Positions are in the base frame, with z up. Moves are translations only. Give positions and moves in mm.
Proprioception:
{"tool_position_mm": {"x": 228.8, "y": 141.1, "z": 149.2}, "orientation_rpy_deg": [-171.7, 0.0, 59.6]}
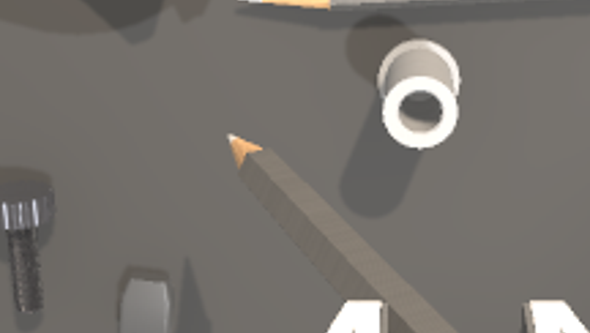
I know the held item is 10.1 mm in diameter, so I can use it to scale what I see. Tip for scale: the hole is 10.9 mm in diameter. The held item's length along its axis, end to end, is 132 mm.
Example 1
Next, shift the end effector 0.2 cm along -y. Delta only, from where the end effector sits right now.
{"x": 0.0, "y": -2.0, "z": 0.0}
